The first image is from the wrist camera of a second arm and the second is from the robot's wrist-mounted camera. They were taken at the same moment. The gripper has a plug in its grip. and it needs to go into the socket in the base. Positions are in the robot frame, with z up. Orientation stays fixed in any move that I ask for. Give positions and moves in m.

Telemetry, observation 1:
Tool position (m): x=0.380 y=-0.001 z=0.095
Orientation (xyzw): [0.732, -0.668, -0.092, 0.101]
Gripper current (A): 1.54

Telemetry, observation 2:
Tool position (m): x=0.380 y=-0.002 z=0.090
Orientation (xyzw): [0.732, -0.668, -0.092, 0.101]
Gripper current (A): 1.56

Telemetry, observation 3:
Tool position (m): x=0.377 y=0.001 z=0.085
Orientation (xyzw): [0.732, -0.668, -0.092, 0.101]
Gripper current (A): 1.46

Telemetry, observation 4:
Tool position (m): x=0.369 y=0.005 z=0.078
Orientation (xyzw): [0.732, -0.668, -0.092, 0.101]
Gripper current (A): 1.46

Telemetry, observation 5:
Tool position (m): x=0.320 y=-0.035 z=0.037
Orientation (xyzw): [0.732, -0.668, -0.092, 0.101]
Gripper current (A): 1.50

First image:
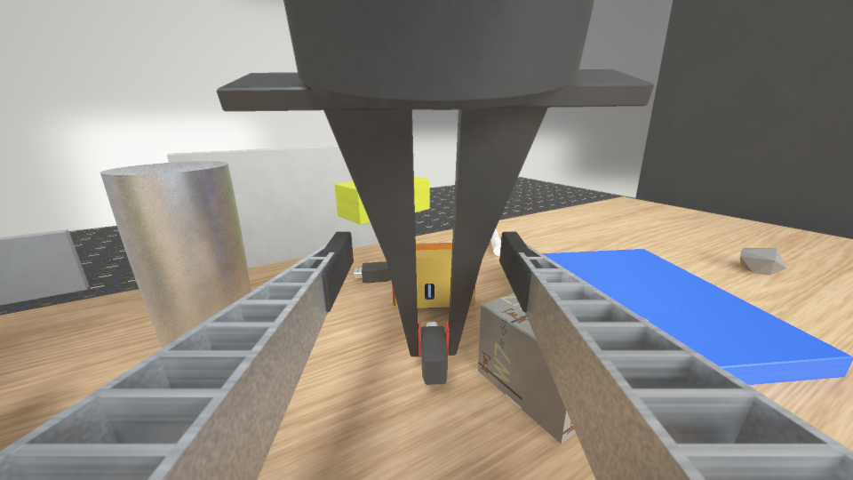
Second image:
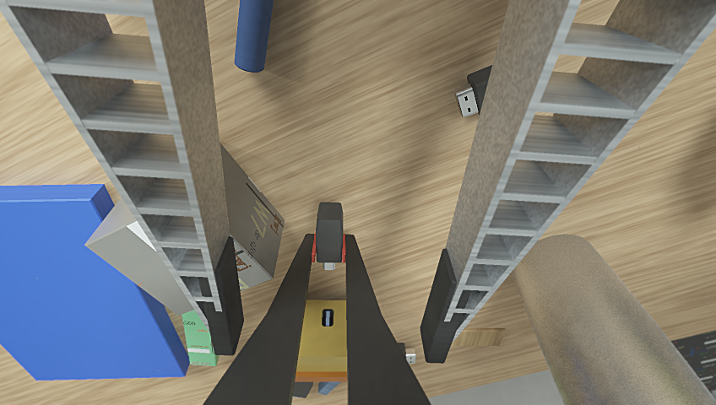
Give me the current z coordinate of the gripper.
0.037 m
